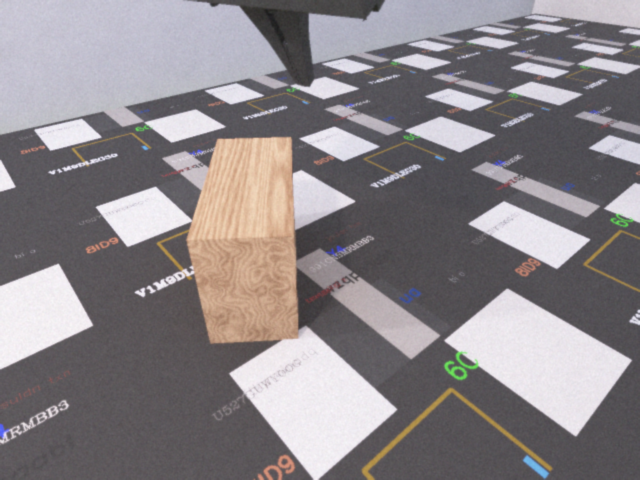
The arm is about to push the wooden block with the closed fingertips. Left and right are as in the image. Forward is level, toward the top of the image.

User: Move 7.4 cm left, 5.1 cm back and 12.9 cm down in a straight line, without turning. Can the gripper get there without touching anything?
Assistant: No.
